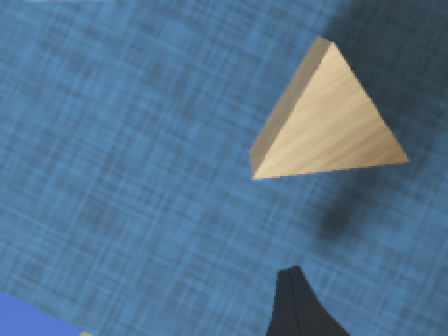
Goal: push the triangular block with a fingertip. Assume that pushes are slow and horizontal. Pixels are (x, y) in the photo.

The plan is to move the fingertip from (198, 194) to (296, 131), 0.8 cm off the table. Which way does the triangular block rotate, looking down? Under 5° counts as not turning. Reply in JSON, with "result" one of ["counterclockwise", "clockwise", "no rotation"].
{"result": "no rotation"}
